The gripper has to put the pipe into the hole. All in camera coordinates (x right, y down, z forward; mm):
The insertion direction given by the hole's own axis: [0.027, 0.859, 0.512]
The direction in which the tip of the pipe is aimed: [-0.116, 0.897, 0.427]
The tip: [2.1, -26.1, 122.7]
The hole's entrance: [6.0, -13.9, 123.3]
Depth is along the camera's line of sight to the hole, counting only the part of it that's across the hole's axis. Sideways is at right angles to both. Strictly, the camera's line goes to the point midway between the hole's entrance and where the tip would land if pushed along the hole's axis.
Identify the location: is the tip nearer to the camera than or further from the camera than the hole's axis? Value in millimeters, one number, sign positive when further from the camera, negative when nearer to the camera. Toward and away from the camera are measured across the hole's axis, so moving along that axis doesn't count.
5.6

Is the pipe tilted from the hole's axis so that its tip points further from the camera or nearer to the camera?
Nearer

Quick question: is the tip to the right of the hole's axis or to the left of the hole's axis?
Left

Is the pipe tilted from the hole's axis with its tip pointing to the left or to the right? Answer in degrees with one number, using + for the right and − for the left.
-8
